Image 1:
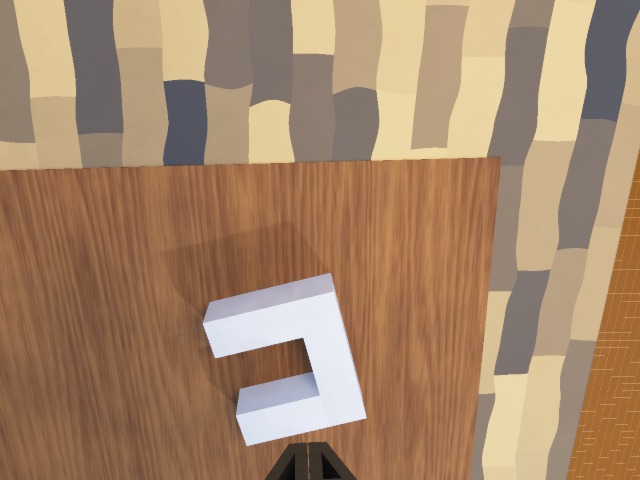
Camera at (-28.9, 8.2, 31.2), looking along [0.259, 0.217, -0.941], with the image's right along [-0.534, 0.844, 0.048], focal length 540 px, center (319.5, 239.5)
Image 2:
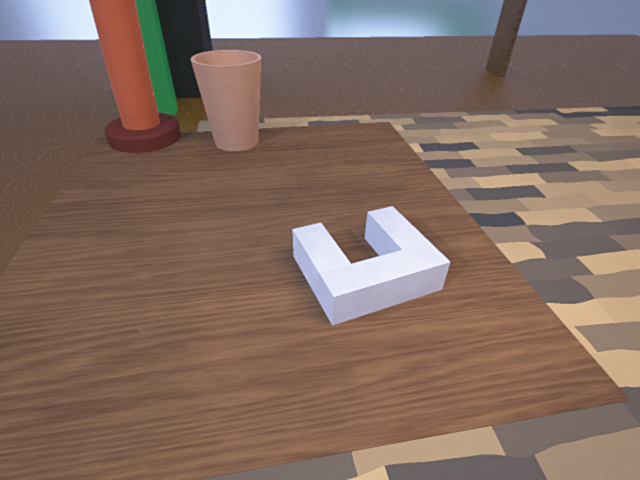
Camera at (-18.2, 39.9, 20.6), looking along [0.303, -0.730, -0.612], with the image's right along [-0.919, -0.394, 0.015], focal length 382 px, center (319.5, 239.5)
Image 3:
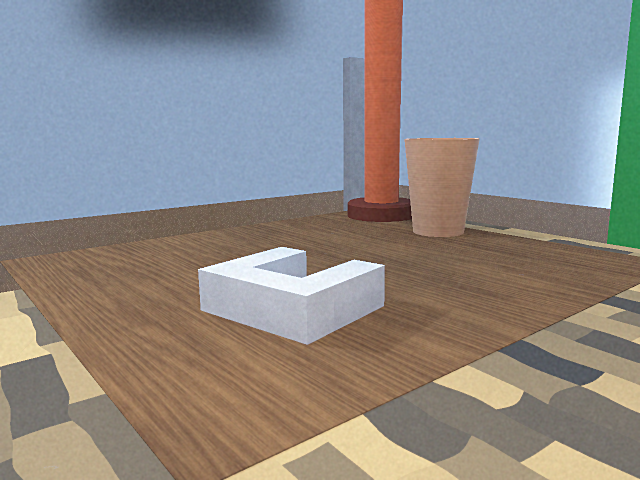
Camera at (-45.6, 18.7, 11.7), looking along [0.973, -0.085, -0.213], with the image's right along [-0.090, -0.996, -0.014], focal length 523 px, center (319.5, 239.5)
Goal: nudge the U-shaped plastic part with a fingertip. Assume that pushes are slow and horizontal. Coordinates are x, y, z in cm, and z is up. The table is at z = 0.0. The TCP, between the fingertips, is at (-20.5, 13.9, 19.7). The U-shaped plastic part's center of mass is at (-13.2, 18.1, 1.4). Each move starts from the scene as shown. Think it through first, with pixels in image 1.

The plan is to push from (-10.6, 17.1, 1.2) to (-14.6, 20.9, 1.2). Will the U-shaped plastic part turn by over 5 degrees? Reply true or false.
Center of mass: (297, 358)
Path: (261, 379) to (344, 358)
Looking along the push, its line passes 1.0 cm right of the center of mass.
Pushing on the right turns it counterclockwise.
Answer: true

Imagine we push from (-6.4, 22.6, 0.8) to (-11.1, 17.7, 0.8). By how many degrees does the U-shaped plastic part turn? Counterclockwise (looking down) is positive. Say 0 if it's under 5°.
Center of mass: (297, 358)
Path: (299, 455) to (273, 374)
Looking along the push, its line passes 1.9 cm left of the center of mass.
Pushing on the left turns it clockwise.
Answer: -19

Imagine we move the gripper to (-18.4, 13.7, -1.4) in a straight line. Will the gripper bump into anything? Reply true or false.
Path of the gripper's tip: (308, 457) to (279, 243)
Height above the table: 19.7 cm to -1.4 cm
After 19.9 cm, a finger hits the table at (285, 241).
Answer: true

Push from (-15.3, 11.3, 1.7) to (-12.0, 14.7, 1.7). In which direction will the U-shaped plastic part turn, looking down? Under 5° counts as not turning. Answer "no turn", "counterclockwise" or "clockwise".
Center of mass: (297, 358)
Path: (217, 284) to (239, 351)
Looking along the push, its line passes 3.3 cm right of the center of mass.
Pushing on the right turns it counterclockwise.
Answer: counterclockwise

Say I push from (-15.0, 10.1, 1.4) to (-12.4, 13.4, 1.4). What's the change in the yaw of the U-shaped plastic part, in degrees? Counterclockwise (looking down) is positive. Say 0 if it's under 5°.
Center of mass: (297, 358)
Path: (197, 276) to (225, 334)
Looking along the push, its line passes 3.5 cm right of the center of mass.
Pushing on the right turns it counterclockwise.
Answer: 12
